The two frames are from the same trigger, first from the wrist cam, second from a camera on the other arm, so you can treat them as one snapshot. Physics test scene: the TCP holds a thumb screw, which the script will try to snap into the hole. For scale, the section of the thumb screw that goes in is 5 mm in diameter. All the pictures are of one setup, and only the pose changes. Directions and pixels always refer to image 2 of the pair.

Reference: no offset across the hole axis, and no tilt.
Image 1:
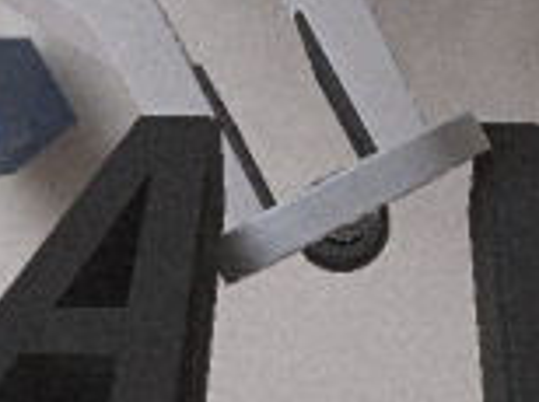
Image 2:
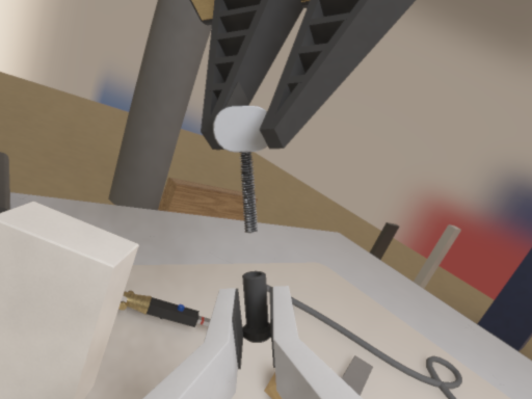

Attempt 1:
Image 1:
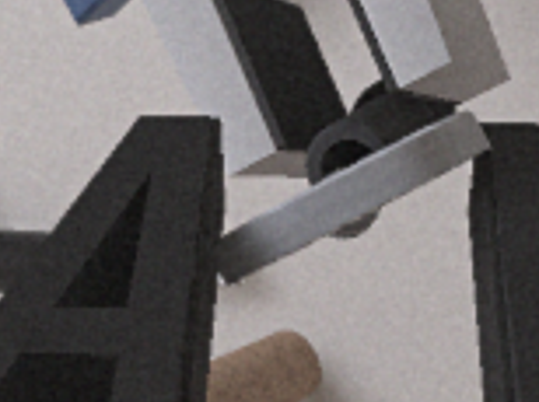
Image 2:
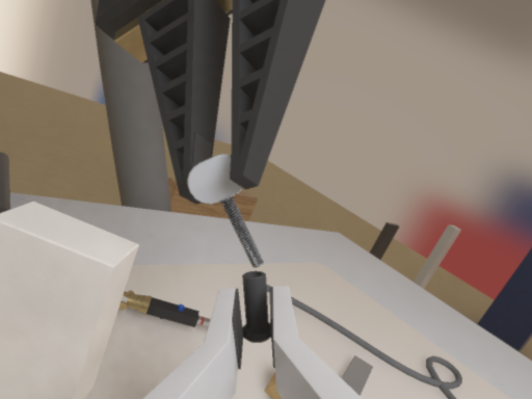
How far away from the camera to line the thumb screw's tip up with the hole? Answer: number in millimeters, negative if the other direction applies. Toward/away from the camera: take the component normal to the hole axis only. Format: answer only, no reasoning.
-3
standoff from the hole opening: 3 mm

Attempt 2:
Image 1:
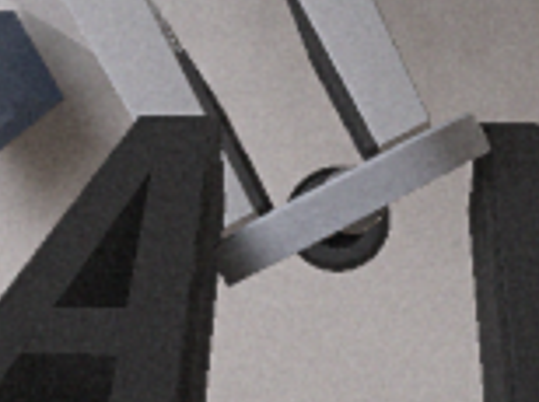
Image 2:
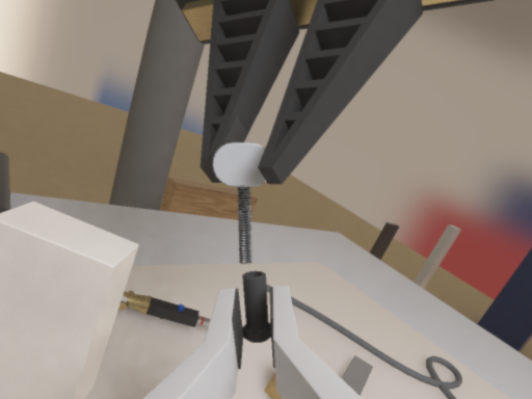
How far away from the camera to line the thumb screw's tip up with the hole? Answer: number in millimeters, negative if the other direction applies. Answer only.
0
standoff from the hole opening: 5 mm

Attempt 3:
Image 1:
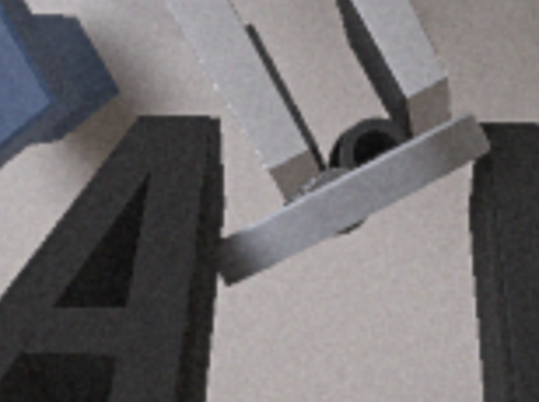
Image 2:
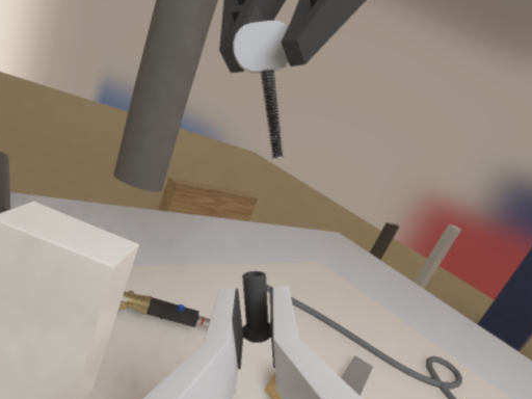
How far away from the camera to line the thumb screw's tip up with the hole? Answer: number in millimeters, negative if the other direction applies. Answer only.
-4
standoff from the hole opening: 41 mm
